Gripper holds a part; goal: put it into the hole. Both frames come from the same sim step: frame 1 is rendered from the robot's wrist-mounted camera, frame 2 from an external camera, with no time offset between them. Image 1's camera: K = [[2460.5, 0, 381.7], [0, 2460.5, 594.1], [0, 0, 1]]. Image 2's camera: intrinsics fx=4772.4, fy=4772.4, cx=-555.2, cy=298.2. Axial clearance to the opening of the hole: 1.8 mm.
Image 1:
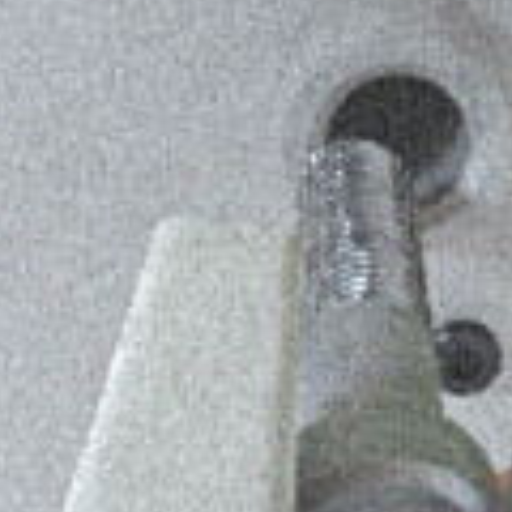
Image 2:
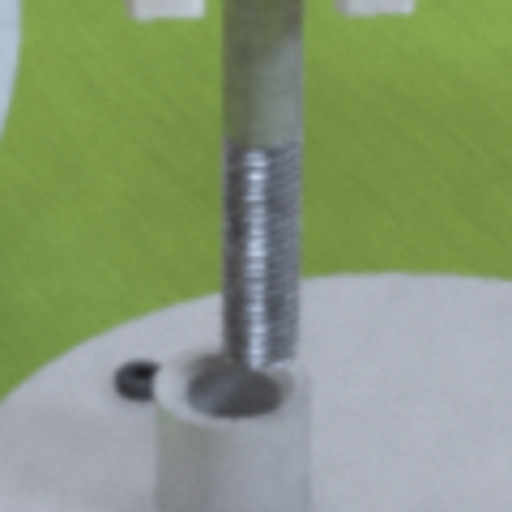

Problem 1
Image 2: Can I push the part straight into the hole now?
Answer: Not yet. Move the part 2.0 mm to the left and 1.9 mm nearer to the camera. Then slide it straight in.

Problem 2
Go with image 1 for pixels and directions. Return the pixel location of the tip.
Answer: (354, 193)

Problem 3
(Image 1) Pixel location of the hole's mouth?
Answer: (398, 151)

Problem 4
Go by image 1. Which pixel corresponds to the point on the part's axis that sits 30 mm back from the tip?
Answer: (377, 469)

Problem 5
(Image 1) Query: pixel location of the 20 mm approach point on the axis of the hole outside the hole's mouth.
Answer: (420, 312)

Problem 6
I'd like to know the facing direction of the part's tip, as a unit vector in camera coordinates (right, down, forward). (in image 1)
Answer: [-0.04, -0.50, 0.86]

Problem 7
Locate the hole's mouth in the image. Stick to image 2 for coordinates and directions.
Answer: (233, 385)

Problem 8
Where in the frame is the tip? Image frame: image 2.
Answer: (260, 351)

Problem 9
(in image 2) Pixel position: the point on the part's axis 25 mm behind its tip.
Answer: (262, 65)

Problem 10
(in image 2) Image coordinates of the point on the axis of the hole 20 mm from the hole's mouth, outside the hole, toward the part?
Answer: (234, 158)

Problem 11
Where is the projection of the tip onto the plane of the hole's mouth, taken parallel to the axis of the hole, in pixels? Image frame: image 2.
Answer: (259, 371)

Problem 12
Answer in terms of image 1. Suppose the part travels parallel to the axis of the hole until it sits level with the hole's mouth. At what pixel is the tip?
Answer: (353, 180)

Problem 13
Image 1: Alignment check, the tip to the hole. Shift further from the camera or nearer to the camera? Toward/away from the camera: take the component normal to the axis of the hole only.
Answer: nearer

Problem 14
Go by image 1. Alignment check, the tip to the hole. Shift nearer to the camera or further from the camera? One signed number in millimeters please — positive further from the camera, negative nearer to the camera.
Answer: -1.3
